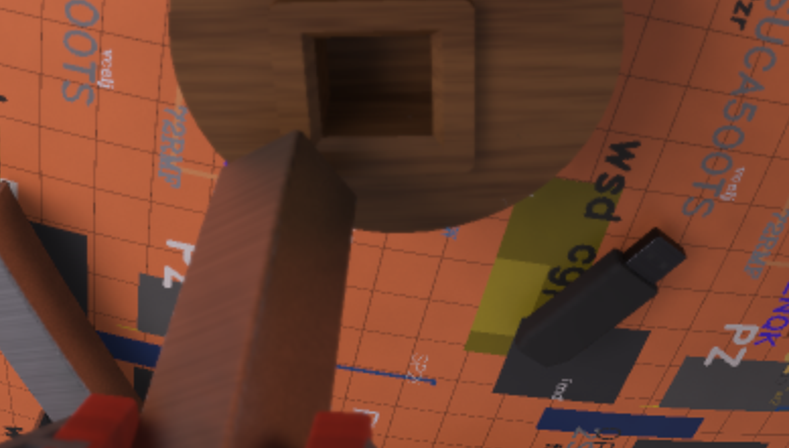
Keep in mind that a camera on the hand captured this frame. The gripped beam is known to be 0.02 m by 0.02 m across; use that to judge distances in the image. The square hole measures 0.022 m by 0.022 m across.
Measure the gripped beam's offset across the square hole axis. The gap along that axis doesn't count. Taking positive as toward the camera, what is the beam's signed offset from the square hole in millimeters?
-19.7 mm
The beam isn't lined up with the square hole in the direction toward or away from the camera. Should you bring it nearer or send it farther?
Nearer
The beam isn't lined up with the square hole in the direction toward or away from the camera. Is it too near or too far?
Too far
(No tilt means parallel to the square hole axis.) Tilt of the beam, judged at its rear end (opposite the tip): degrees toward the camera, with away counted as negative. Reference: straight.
-4°
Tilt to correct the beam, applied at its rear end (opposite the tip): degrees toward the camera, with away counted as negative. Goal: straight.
4°
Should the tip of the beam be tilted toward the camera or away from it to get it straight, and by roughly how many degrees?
Away from the camera, 4°
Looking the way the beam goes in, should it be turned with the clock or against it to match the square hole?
With it
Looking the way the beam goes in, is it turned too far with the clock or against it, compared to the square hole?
Against it
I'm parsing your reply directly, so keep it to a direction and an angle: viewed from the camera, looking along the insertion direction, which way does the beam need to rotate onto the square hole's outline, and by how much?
clockwise 31°
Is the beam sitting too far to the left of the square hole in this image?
Yes
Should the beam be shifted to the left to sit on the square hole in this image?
No
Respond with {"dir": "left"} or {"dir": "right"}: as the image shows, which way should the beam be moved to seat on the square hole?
{"dir": "right"}
